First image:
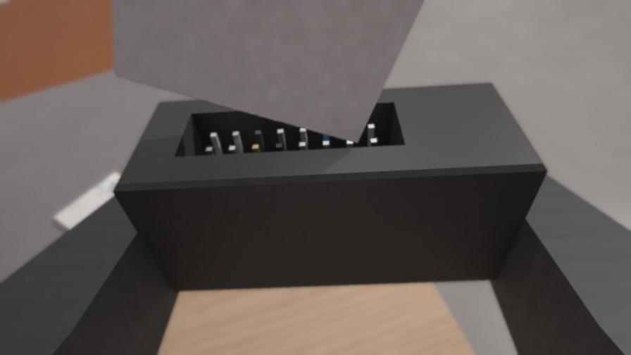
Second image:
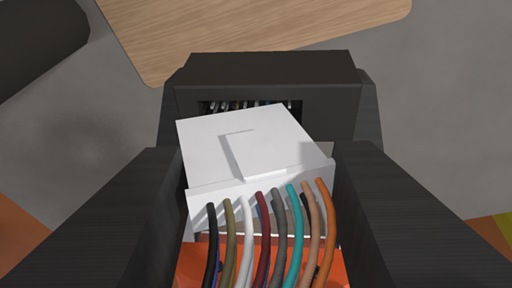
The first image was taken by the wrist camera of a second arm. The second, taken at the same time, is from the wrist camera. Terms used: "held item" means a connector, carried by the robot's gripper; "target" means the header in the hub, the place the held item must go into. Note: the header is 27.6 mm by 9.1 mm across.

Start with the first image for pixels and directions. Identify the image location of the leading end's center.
(248, 94)
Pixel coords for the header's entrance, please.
(289, 128)
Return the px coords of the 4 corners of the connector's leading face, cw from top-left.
(144, 46), (352, 107), (356, 144), (114, 77)
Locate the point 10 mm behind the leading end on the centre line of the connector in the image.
(267, 11)
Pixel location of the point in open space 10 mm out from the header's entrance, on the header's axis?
(279, 54)
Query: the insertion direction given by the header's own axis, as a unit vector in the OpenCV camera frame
[0.07, 0.72, 0.69]
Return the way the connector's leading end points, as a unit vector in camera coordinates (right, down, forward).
[-0.30, 0.72, 0.62]
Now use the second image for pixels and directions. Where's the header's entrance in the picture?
(250, 115)
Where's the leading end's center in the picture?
(231, 125)
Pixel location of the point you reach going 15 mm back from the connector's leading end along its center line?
(247, 158)
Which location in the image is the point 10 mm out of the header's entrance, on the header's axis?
(246, 137)
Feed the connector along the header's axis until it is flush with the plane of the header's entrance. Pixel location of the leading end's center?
(233, 114)
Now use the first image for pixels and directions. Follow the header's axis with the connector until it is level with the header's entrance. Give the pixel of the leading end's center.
(255, 129)
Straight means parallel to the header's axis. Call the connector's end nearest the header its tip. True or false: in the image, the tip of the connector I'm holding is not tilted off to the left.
False
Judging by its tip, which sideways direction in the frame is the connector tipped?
Left
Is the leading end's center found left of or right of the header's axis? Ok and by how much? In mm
4.3 mm left
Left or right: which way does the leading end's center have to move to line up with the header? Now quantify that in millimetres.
4.3 mm right
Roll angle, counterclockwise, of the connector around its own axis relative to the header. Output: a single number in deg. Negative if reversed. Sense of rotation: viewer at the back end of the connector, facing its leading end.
-1.9
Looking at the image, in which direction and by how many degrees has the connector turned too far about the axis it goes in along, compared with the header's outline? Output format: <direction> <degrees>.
clockwise 1.9
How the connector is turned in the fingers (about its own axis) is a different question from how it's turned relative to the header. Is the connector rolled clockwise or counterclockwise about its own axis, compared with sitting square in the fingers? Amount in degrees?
1.4° clockwise
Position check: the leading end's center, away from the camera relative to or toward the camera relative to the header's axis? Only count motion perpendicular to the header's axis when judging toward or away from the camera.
Away
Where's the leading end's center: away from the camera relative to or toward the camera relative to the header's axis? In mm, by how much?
1.0 mm away
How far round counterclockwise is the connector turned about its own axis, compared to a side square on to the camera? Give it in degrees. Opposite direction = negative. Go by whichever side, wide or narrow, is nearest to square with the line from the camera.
-2.5
